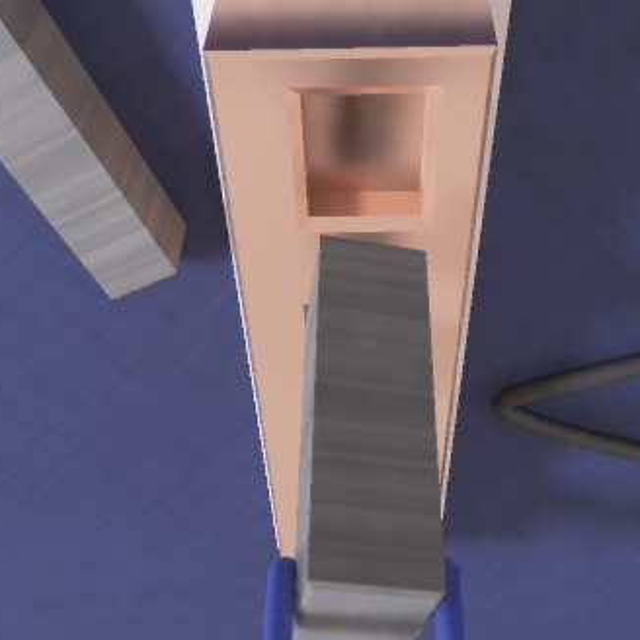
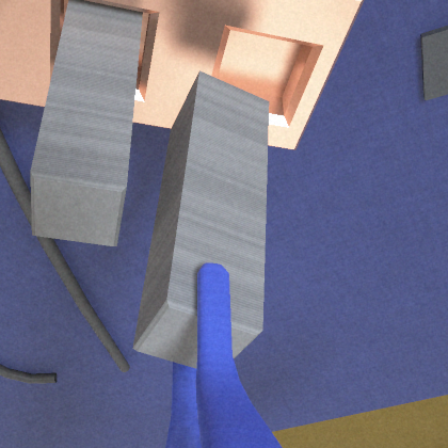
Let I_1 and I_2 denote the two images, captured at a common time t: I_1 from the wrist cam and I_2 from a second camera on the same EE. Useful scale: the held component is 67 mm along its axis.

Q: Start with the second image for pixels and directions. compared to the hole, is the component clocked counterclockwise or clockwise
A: clockwise
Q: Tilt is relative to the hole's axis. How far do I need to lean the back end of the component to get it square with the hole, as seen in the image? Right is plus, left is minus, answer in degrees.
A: 5°
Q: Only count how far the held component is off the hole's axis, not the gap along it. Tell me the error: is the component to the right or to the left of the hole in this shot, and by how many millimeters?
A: To the left, 10.9 millimeters
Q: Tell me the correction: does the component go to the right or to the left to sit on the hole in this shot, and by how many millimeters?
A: To the right, 10.9 millimeters
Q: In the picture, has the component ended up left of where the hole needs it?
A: Yes
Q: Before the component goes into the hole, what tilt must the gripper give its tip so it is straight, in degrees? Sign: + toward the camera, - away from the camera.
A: +2°
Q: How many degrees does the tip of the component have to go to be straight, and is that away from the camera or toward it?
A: 2°, toward the camera
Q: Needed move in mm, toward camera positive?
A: -4.0 mm
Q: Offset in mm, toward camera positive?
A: 4.0 mm
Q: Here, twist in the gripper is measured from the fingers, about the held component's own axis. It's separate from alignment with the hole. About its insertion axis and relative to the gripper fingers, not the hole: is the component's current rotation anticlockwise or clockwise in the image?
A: clockwise
